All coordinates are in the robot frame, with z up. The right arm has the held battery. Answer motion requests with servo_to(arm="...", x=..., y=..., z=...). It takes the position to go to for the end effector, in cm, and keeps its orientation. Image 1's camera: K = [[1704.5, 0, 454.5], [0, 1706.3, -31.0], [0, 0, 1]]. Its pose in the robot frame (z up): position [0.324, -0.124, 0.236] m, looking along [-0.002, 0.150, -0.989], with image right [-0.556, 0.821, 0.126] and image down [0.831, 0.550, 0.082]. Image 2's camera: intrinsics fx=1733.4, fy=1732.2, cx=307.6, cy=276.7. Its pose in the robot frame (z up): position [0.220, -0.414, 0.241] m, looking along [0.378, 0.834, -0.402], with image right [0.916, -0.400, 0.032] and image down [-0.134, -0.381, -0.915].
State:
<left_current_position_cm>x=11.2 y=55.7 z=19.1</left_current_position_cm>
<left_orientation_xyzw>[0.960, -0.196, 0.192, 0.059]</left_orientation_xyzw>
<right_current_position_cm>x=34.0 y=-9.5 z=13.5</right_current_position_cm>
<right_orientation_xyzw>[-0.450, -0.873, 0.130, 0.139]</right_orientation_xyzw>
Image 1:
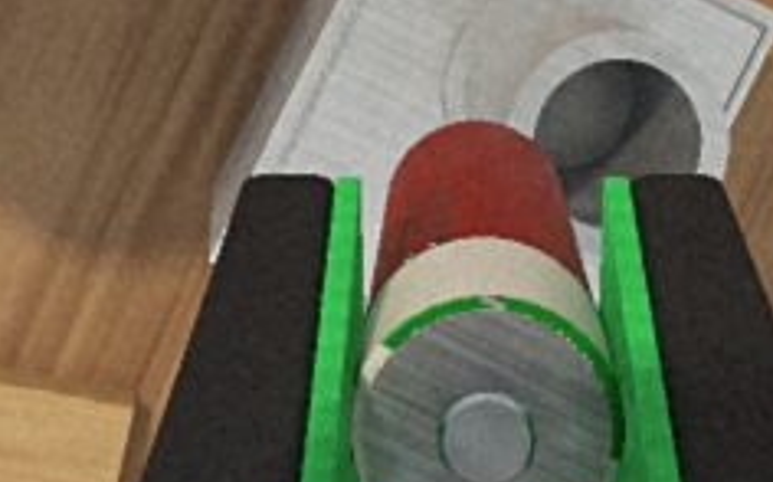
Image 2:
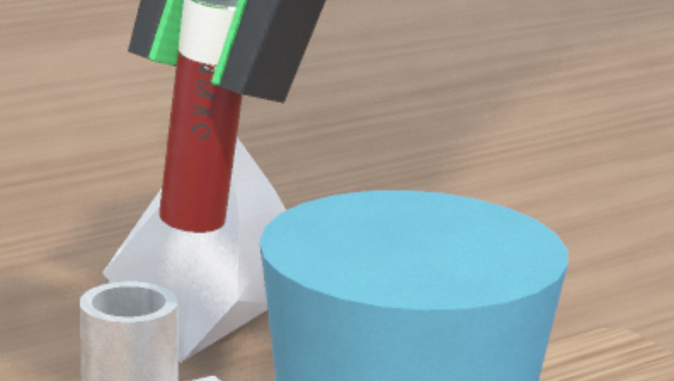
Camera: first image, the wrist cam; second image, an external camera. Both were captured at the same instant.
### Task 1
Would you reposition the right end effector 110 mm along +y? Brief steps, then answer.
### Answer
Now at x=34.0 y=-9.5 z=13.5
Move by x=0.0 y=11.0 z=0.0
x: 34.0 + 0.0 = 34.0
y: -9.5 + 11.0 = 1.5
z: 13.5 + 0.0 = 13.5
So: servo_to(arm="right", x=34.0, y=1.5, z=13.5)
